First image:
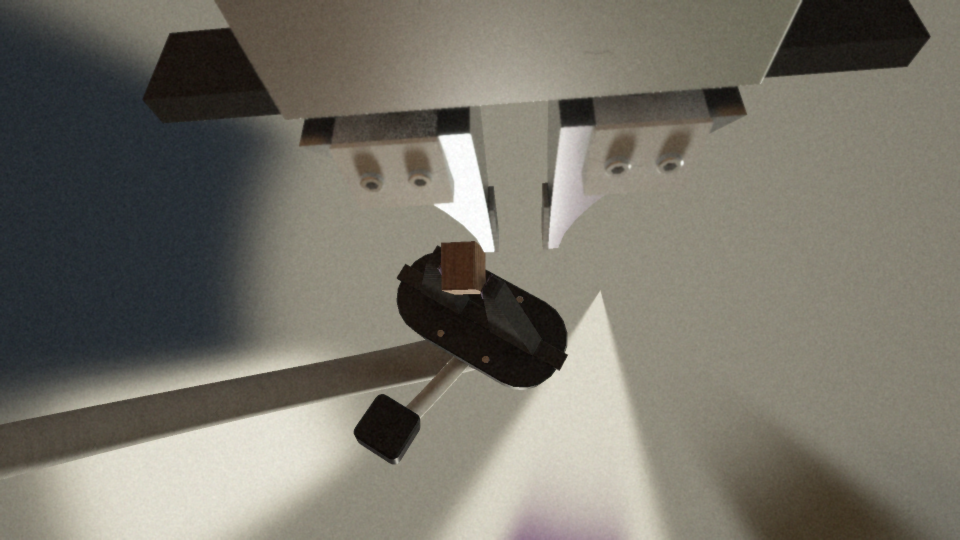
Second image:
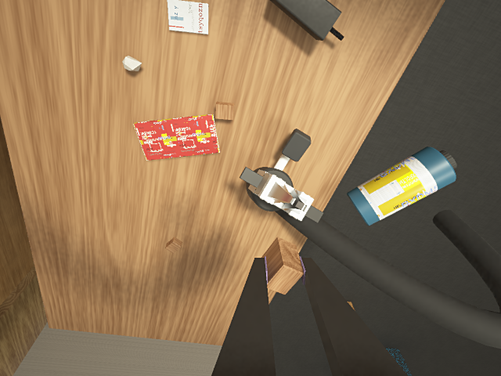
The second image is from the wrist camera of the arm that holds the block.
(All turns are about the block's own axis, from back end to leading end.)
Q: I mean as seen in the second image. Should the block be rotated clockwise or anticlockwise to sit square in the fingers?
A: Anticlockwise
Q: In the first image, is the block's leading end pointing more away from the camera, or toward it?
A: Toward
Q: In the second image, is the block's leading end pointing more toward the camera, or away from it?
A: Away
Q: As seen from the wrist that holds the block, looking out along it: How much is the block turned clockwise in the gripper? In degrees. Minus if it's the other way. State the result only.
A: 30.2
